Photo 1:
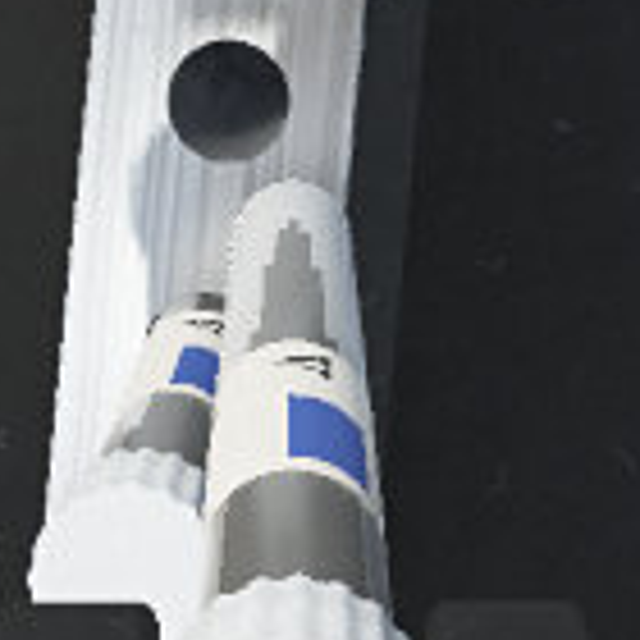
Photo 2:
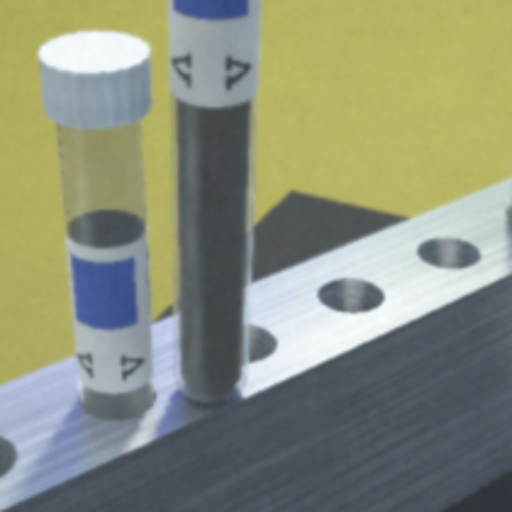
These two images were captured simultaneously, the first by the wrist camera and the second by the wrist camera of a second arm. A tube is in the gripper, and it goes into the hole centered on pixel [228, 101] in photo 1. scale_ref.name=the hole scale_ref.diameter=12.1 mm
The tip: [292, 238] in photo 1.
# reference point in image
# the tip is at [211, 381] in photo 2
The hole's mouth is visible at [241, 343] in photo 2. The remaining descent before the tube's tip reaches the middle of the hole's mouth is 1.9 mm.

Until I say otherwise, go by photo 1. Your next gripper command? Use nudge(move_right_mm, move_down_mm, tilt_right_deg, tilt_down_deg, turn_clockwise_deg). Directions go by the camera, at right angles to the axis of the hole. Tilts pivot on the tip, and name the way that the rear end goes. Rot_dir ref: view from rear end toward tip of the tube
nudge(-6.4, -12.8, -3, -2, 0)
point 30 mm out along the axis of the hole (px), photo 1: [197, 163]
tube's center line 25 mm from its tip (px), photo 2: [212, 246]
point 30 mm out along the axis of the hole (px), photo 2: [243, 179]
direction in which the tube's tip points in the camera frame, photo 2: [-0.02, 0.77, 0.64]
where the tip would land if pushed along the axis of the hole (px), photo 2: [211, 390]
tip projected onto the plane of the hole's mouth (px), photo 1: [293, 233]
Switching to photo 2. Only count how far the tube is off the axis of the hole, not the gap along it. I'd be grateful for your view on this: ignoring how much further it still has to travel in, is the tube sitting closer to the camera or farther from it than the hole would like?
closer
